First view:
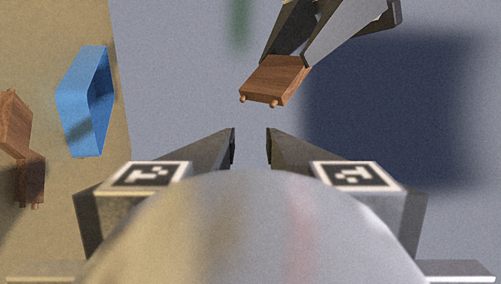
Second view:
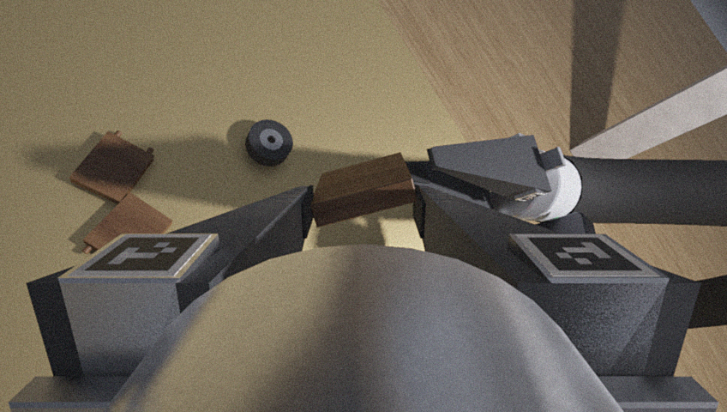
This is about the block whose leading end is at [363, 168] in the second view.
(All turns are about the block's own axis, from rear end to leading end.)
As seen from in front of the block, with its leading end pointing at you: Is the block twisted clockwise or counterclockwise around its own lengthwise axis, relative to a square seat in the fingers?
clockwise

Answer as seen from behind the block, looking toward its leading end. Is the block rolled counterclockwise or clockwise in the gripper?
counterclockwise

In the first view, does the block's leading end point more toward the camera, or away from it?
toward

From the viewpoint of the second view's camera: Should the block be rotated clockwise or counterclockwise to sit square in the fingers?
clockwise

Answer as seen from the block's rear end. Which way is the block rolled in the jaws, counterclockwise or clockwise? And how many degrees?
15.5° counterclockwise
